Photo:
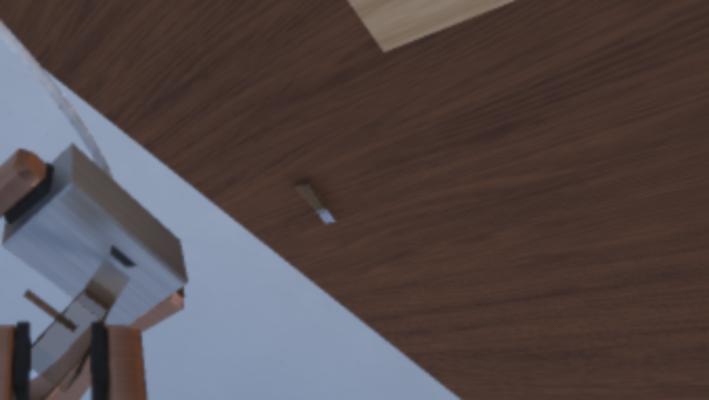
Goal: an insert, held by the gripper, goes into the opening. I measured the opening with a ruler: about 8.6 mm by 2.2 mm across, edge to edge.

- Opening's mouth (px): (121, 258)
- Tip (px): (116, 270)
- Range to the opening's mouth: 15.5 cm
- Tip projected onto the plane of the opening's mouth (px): (115, 263)
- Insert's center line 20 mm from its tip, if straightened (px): (120, 328)
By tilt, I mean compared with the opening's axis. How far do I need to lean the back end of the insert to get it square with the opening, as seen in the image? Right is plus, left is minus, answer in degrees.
20°
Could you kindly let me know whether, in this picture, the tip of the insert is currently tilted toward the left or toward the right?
The tip is tilted toward the right.
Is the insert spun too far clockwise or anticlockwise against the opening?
anticlockwise
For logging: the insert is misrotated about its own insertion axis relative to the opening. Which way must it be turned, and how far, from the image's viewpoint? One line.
clockwise 16 degrees
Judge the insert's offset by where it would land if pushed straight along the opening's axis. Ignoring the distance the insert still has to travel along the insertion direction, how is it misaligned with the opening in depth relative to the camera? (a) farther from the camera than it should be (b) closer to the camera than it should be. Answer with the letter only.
a
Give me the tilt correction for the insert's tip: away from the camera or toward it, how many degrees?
Toward the camera, 11°
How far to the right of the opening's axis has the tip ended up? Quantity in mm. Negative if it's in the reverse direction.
-1.5
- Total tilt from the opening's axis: 23°
